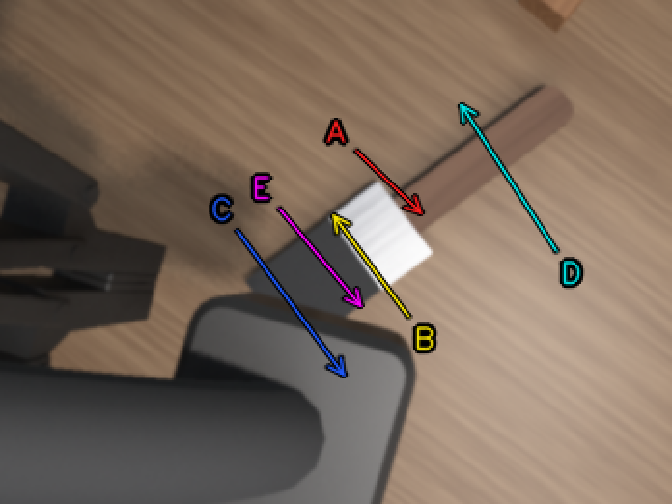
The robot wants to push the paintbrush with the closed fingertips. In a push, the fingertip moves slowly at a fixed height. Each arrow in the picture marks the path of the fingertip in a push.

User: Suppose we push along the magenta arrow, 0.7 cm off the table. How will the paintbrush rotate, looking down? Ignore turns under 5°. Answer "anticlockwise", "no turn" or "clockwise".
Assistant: anticlockwise
